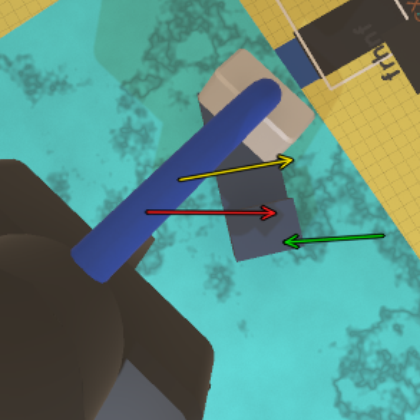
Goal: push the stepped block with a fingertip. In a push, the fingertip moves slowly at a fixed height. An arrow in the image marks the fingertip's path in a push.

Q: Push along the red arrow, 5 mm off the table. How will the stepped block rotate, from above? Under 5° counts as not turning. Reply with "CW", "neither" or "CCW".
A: CCW
